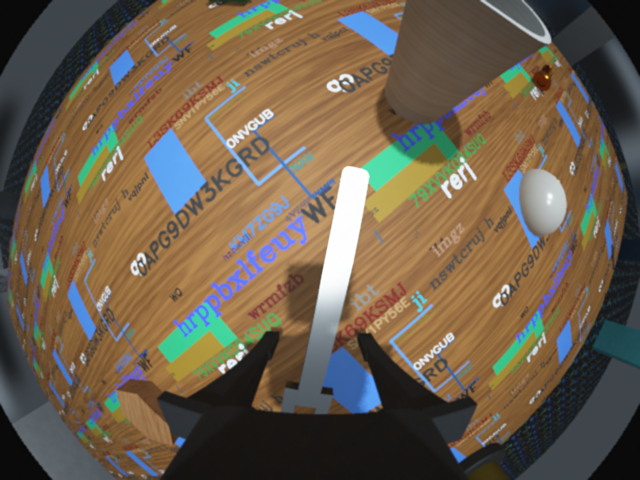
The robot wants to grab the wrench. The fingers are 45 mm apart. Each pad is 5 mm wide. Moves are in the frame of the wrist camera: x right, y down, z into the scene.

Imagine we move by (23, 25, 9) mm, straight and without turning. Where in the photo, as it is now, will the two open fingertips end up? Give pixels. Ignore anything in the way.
(319, 363) and (386, 361)

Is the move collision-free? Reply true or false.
false

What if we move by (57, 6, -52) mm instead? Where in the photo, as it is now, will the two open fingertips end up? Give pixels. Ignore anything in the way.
(405, 396) and (490, 374)
